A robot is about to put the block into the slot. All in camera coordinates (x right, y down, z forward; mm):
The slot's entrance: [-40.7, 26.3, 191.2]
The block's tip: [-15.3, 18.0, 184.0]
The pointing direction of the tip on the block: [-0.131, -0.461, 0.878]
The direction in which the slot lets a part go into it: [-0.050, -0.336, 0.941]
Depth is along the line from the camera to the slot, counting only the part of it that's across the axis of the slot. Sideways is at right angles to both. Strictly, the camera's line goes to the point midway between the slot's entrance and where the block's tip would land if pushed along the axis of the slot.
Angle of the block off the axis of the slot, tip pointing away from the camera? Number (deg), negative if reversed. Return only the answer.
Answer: -7
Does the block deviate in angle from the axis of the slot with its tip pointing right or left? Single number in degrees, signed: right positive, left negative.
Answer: -6
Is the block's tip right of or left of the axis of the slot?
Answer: right
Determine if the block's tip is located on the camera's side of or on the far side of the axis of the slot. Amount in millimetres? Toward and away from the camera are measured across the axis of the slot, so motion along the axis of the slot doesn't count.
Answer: camera's side, 16 mm
